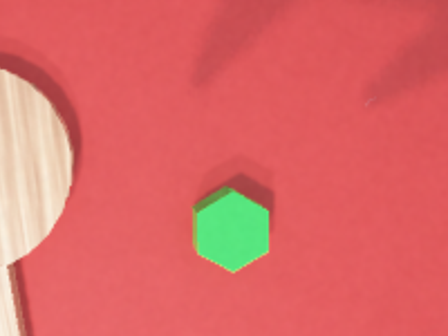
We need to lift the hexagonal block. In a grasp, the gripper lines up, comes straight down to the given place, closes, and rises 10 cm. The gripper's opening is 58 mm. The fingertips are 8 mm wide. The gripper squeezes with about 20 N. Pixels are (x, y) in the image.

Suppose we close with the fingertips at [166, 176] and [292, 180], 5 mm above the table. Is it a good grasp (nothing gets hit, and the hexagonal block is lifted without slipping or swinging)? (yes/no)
no
